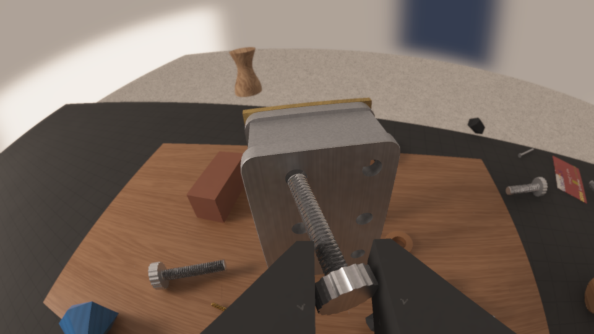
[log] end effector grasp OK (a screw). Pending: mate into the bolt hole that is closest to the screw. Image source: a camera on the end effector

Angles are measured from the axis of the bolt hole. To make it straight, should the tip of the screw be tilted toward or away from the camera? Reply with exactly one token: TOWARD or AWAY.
AWAY
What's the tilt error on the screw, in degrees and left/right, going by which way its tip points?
10° left
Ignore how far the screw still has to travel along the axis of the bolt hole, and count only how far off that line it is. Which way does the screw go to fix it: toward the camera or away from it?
Away from the camera, 0.8 mm.
